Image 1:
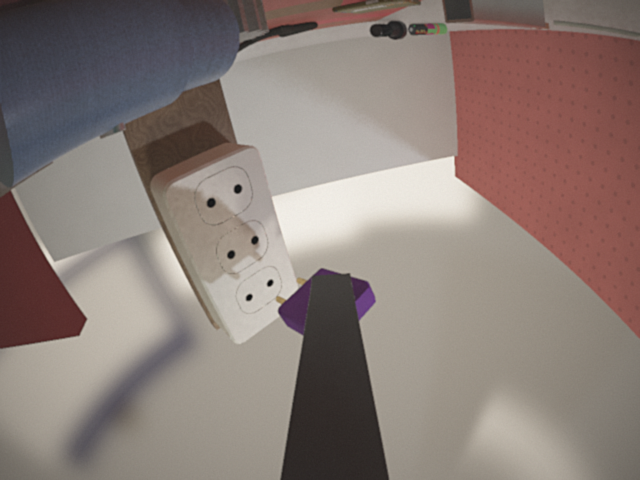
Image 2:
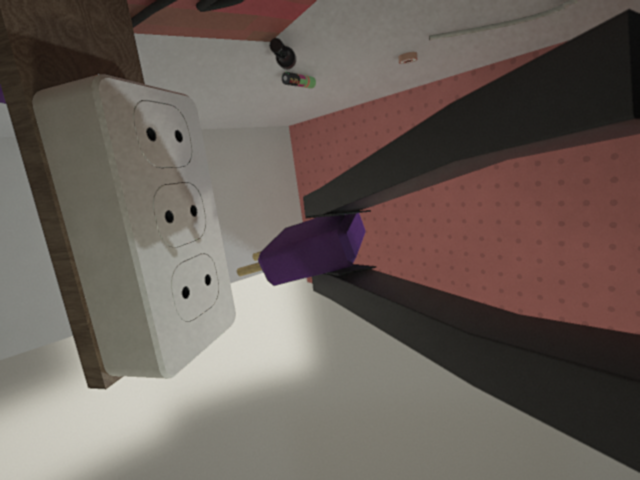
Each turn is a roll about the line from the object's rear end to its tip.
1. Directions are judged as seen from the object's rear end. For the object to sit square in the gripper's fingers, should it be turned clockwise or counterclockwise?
Clockwise
